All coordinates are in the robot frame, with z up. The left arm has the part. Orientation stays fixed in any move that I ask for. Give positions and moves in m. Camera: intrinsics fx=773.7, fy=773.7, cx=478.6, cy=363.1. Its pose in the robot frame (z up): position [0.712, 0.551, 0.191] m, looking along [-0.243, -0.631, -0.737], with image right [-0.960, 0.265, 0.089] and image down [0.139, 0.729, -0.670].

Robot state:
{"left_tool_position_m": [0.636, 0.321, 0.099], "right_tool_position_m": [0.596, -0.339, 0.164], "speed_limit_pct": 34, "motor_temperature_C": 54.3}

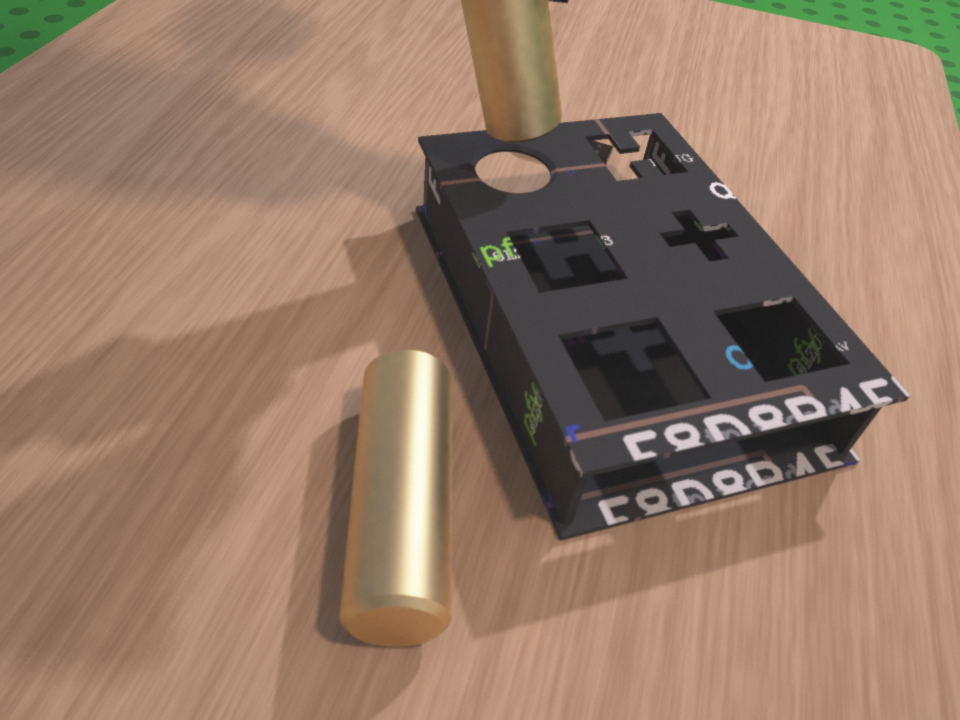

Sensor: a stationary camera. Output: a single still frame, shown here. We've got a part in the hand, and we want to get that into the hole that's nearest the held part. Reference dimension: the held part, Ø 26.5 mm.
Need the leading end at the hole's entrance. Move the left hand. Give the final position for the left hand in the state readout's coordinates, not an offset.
[0.638, 0.320, 0.082]
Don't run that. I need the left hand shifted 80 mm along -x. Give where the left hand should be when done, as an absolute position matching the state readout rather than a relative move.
[0.556, 0.321, 0.099]
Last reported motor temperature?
54.3 C
